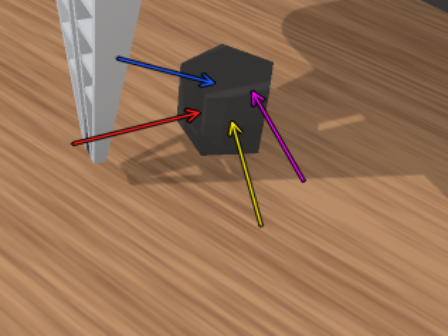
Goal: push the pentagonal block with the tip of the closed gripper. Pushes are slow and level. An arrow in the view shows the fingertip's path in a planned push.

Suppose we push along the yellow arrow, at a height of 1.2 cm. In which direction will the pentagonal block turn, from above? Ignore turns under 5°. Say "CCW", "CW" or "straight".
straight
